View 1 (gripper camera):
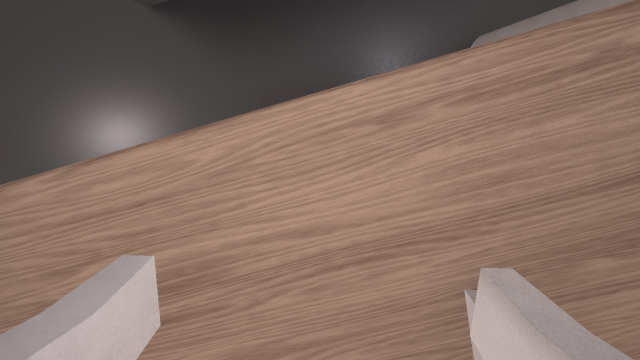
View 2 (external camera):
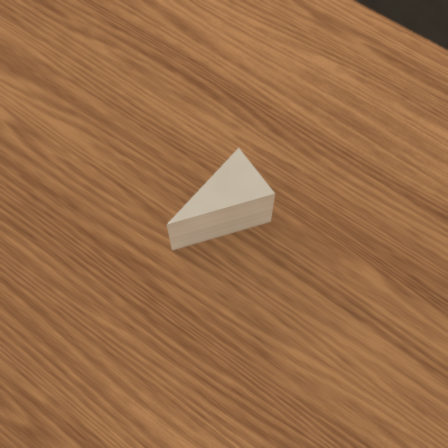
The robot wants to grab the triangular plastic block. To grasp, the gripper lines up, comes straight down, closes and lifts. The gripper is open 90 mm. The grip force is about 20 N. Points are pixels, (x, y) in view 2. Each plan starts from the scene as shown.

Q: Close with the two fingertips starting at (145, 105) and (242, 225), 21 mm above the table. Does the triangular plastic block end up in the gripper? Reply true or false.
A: true

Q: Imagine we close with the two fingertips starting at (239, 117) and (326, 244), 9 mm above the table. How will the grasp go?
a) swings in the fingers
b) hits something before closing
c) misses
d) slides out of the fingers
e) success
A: c

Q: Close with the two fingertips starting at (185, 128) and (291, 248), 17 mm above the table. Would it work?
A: Yes.

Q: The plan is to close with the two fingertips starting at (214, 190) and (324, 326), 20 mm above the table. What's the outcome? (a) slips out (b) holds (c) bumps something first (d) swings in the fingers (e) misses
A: c

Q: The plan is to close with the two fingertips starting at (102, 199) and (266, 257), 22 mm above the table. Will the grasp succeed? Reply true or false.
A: true

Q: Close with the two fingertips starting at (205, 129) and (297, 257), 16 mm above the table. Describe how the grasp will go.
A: It's held firmly, and lifts cleanly.

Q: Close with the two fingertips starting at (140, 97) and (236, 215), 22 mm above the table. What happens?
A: A finger hits the triangular plastic block on the way in.
